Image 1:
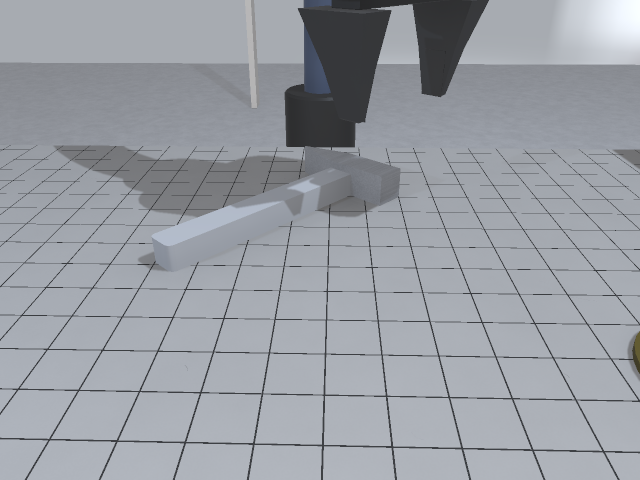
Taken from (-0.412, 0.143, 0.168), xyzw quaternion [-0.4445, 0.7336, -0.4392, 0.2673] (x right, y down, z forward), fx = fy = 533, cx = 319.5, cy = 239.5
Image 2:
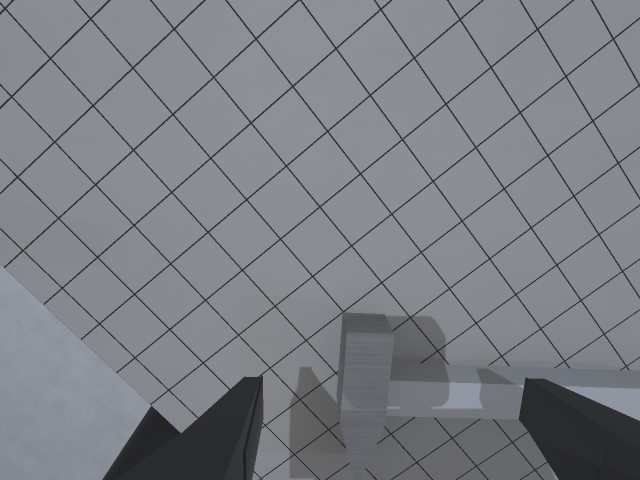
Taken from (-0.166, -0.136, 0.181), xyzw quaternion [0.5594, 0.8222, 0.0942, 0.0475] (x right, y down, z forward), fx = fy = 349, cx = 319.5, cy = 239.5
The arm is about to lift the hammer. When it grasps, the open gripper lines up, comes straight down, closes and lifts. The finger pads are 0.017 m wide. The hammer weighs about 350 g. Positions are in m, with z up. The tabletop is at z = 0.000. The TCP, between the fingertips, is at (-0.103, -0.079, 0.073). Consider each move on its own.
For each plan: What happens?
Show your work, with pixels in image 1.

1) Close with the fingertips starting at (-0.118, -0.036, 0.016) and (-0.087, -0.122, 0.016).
Open fingertips: (352, 200) and (424, 166)
Their height above the table: 0.016 m
Way in: clear.
The fingers overlap it by 0.008 m from their tips.
Width at the pads: 0.023 m
Once gripped, the pads press on it head-on.
Weight: about 350 g
Center of mass: (345, 178), 0.036 m horizontally from the middle of where it's gripped
The pads can hold that.
Answer: It's held firmly, and lifts cleanly.

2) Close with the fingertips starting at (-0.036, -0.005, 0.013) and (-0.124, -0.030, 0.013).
Open fingertips: (266, 174) and (349, 209)
Their height above the table: 0.013 m
Way in: clear.
The fingers overlap it by 0.005 m from their tips.
Width at the pads: 0.021 m
Once gripped, the pads press on it head-on.
Weight: about 350 g
Center of mass: (345, 178), 0.041 m horizontally from the middle of where it's gripped
The pads can hold that.
Answer: It's held firmly, and lifts cleanly.

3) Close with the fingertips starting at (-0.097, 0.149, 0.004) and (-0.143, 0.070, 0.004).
Open fingertips: (69, 263) and (220, 267)
Their height above the table: 0.004 m
Way in: clear.
The fingers overlap it by 0.014 m from their tips.
They only catch its edge, so the first finger pushes it aside.
Answer: A finger catches its edge, and pushes it aside.
